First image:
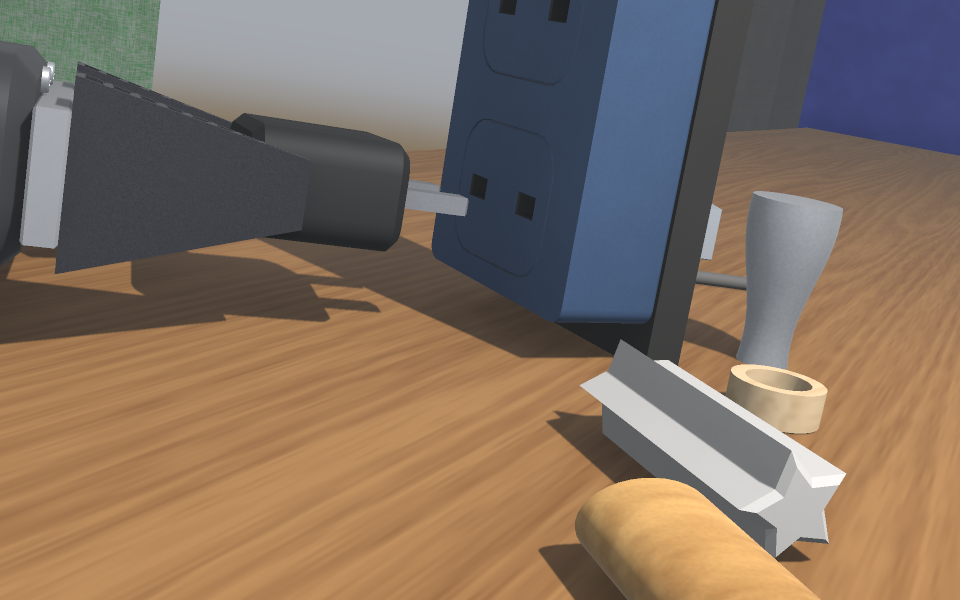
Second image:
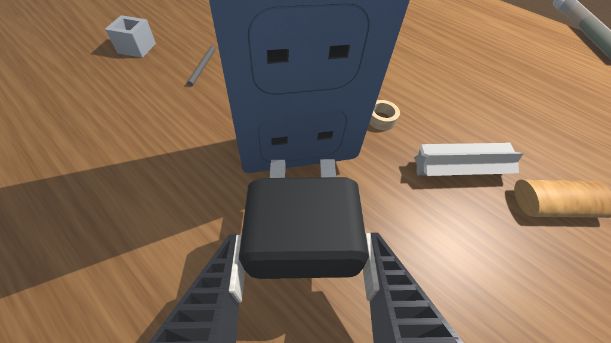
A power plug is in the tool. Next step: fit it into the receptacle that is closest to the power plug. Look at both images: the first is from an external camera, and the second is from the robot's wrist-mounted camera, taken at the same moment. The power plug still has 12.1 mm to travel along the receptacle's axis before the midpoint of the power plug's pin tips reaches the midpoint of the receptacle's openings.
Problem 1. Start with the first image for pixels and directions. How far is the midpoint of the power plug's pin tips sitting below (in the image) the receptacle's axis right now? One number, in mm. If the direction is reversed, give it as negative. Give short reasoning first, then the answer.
Leading end at [449, 199], receptacle at [501, 196]
Gap along the axis ≈ 12.1 mm
Pushed straight in, it lands at [494, 202]
Its miss has a component of 6.9 px toward the bottom of the picture
Scale that way ≈ 4.28 px/mm
Offset = 6.9 / 4.28 = 1.6 mm
So: 1.6
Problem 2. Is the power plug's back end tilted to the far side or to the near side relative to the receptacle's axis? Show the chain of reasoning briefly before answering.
If it were straight, the power plug would be seen about 61° from end-on
It's seen about 72° from end-on
Its back end leans 72 - 61 = 11° to the far side, so its leading end points to the near side
So: Far side
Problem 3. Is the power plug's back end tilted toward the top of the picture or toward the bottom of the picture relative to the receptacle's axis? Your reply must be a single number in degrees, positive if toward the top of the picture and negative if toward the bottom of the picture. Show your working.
Leading end at [449, 199]
30 mm back along its center line: [321, 181]
If it were straight, that would be at [328, 190]
The difference has a component of 7.8 px toward the top of the picture
At about 4.57 px/mm, that's 7.8 / 4.57 = 1.7 mm
Its back end leans asin(1.7 / 30) = 3° that way, so its leading end points toward the bottom of the picture
So: 3
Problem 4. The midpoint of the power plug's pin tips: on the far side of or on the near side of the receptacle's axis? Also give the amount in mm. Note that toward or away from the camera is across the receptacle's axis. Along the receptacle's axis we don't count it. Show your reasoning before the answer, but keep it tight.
The first image: leading end at [449, 199], receptacle at [501, 196]
The second image: leading end at [302, 161], receptacle at [302, 138]
Let g be the gap along the axis, d the offset away from the first image's camera, and s the offset downward in the first image
s ≈ 1.6 mm
In the first image it looks 11.7 mm out along the axis: 0.86 g + 0.52 d = 11.7
In the second image it looks -2.8 mm across the axis (right is positive): -1.0 d - 0.06 s = -2.8
Solving: g = 12.0 mm, d = 2.7 mm
So: Far side, 2.7 mm
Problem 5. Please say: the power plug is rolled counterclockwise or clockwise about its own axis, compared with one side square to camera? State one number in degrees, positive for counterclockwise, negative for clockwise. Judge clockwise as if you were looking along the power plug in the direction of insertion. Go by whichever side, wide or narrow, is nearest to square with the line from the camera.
-5
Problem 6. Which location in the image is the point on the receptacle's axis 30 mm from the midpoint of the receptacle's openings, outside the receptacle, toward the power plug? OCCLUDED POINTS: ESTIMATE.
[384, 186]
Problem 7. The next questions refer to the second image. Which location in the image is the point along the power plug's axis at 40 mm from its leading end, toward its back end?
[303, 245]
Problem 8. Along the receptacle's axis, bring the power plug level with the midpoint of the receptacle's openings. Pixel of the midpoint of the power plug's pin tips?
[297, 141]
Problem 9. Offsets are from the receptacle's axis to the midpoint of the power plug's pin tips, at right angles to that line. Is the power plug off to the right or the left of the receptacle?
It's off to the left.
